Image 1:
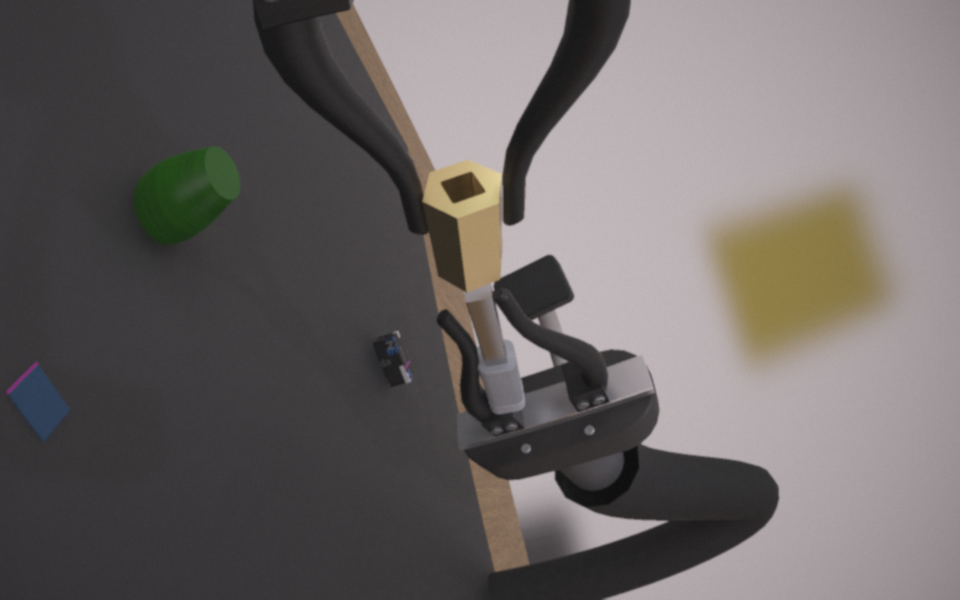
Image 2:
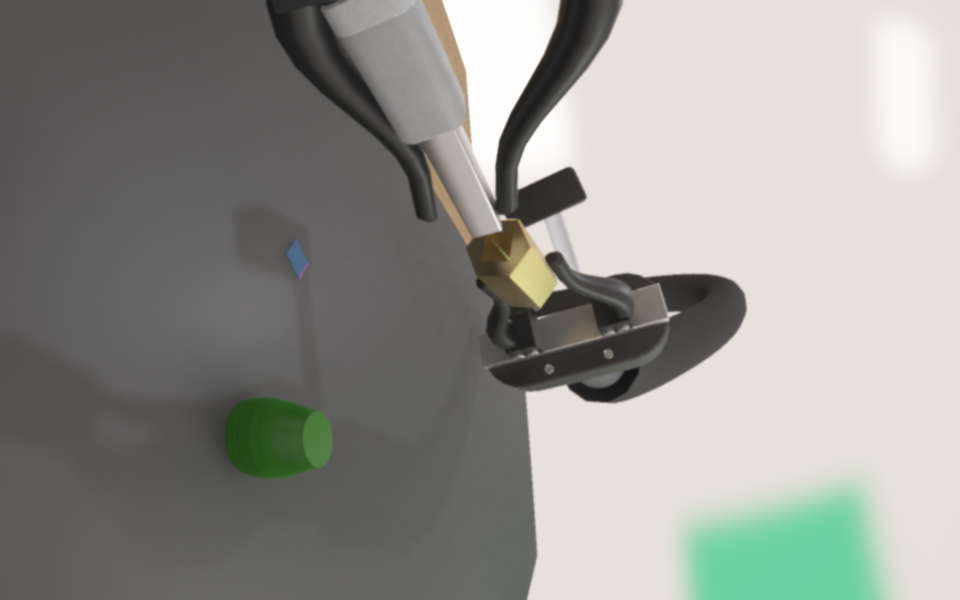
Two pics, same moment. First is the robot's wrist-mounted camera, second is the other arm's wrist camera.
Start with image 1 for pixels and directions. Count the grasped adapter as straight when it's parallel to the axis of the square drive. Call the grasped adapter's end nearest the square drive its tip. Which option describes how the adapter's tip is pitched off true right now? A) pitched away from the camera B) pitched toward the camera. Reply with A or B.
A

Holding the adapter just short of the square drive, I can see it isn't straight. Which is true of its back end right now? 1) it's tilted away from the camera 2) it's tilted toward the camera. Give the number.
2

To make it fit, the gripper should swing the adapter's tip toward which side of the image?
Right

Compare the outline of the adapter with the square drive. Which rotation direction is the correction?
Clockwise
